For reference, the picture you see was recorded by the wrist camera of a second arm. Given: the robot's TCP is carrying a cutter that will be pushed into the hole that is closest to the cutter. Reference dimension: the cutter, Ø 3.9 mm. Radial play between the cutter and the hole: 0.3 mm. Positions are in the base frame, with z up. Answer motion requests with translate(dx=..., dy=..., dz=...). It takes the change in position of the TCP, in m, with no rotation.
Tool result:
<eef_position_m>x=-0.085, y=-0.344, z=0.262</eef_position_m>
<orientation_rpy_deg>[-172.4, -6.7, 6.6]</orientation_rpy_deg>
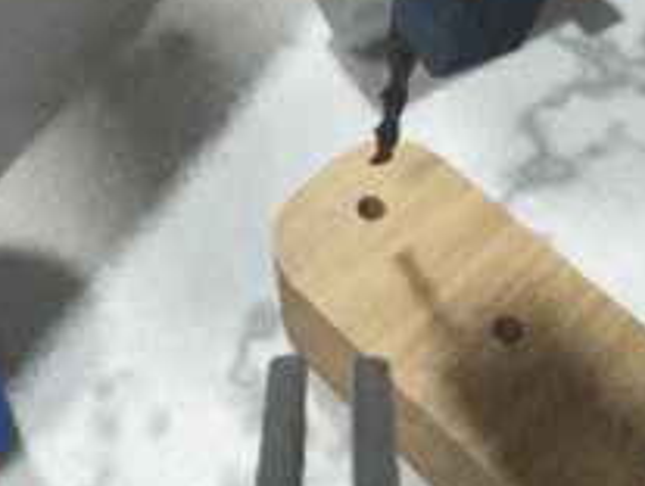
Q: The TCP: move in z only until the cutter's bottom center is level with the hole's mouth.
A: translate(dx=0.000, dy=0.000, dz=-0.015)
